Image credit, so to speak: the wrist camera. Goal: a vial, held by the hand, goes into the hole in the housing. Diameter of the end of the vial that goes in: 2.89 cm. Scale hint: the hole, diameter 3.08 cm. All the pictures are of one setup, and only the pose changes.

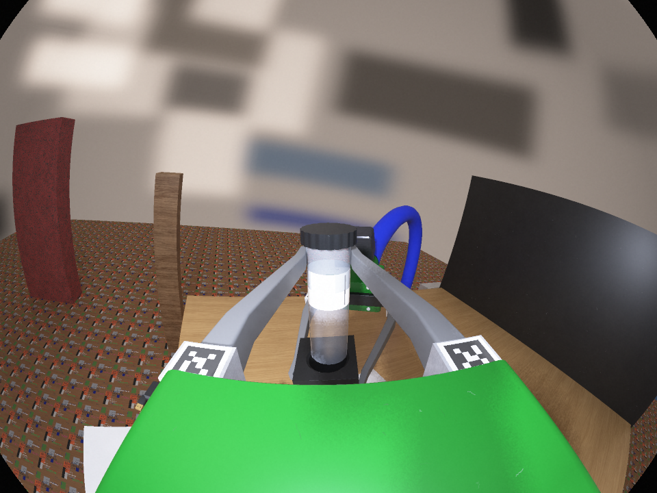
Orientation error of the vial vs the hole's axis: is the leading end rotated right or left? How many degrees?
left, 5 deg

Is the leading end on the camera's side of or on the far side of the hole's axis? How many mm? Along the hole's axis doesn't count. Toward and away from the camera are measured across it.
far side, 2.5 mm
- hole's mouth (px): (327, 357)
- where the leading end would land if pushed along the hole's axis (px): (329, 355)

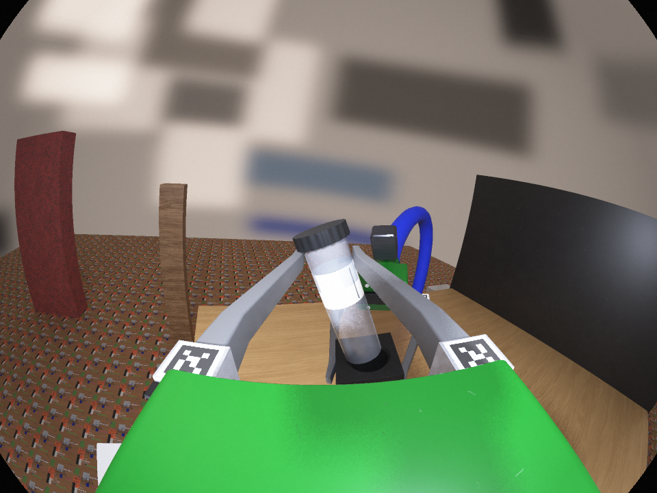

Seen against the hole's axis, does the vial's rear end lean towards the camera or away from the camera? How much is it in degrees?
away, 1 deg

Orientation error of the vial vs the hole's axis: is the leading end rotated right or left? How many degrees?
right, 12 deg

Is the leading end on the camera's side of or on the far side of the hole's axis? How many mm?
far side, 2.8 mm
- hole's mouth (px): (368, 356)
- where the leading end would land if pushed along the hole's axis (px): (363, 354)

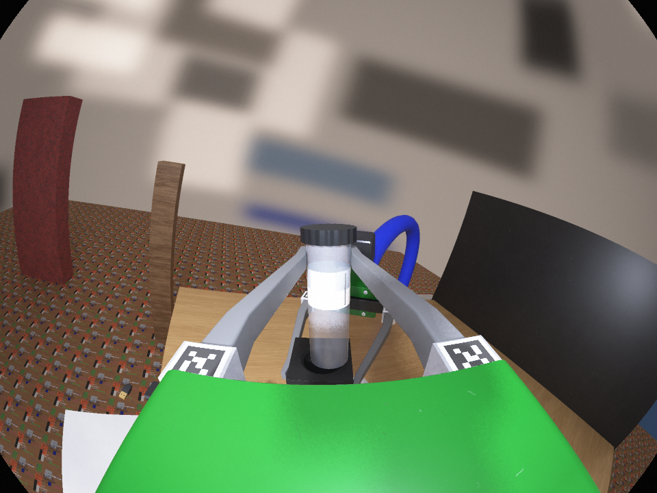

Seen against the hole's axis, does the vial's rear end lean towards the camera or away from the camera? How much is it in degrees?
away, 4 deg

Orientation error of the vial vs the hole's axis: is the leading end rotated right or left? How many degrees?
0 deg

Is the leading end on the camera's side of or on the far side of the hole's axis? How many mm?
camera's side, 2.3 mm
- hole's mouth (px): (322, 358)
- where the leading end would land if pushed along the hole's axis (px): (329, 360)

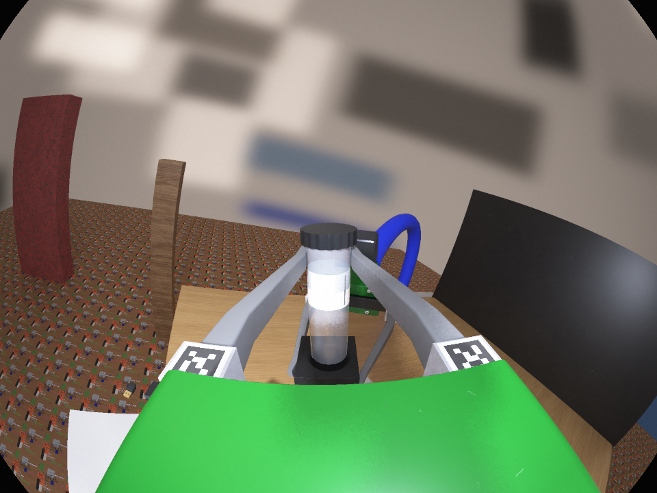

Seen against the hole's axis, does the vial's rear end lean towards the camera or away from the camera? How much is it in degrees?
0 deg

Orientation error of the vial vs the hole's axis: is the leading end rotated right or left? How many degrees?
0 deg

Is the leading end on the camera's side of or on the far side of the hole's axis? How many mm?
0.0 mm
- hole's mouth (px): (328, 356)
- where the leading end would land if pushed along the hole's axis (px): (328, 356)

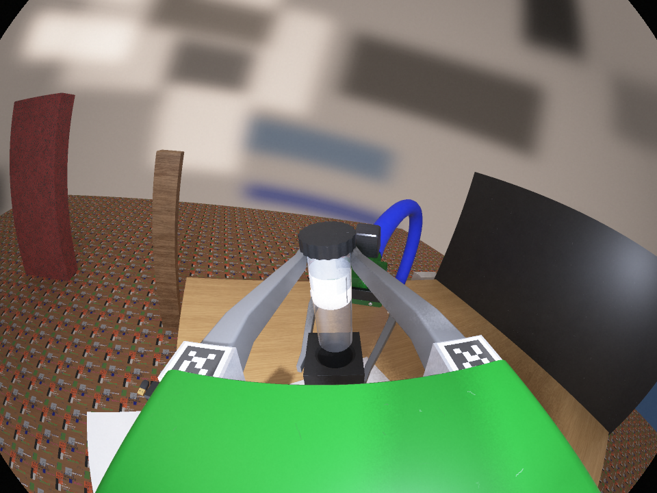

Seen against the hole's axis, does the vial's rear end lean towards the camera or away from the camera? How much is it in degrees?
towards, 7 deg

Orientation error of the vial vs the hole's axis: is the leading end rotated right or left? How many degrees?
right, 2 deg

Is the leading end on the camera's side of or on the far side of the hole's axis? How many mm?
far side, 7.6 mm
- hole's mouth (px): (335, 353)
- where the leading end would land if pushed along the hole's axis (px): (335, 347)

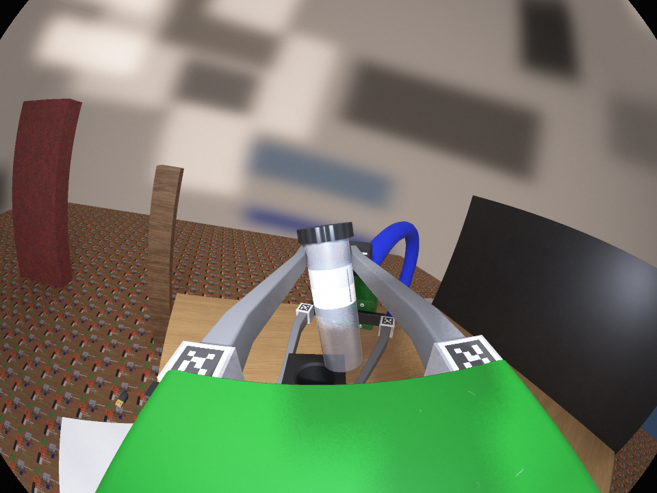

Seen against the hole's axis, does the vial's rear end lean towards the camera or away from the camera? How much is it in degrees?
away, 9 deg

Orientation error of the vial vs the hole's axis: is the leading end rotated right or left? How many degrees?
right, 8 deg

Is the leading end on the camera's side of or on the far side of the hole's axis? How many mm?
far side, 2.4 mm
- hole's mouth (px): (315, 376)
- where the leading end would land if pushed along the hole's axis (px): (343, 374)

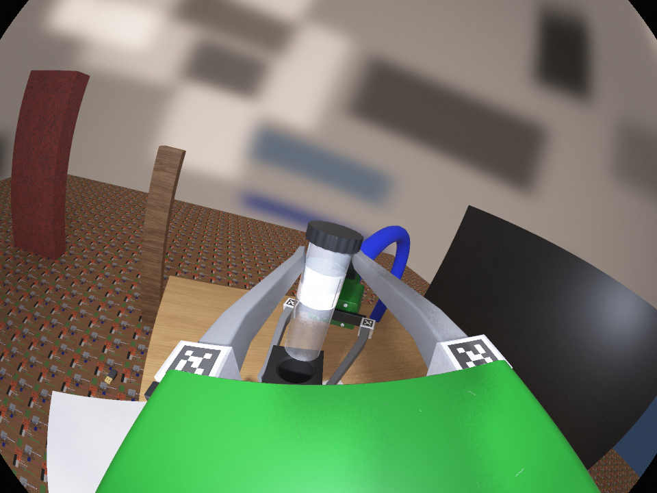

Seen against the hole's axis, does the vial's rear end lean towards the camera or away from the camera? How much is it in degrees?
towards, 1 deg

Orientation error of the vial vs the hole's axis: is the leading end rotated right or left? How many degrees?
left, 10 deg

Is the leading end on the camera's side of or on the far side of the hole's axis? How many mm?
far side, 0.7 mm
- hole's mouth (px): (296, 368)
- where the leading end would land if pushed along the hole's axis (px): (301, 368)

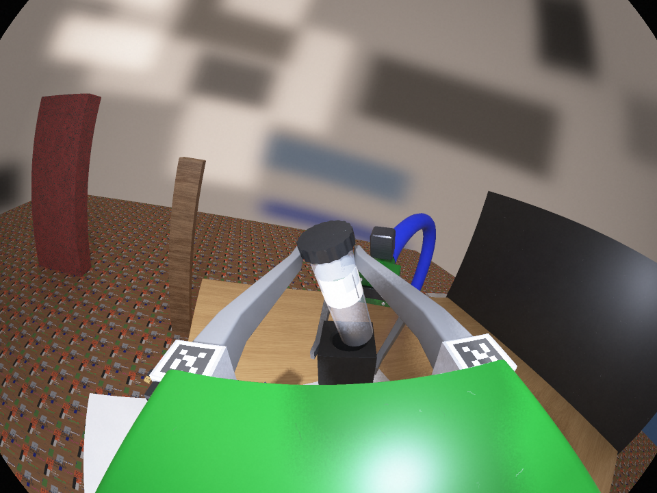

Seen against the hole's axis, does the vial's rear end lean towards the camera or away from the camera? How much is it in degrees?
towards, 17 deg

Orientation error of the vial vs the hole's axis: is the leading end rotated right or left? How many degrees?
right, 14 deg

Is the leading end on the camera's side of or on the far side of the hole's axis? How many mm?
camera's side, 1.1 mm
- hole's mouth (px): (349, 338)
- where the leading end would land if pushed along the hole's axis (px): (356, 339)
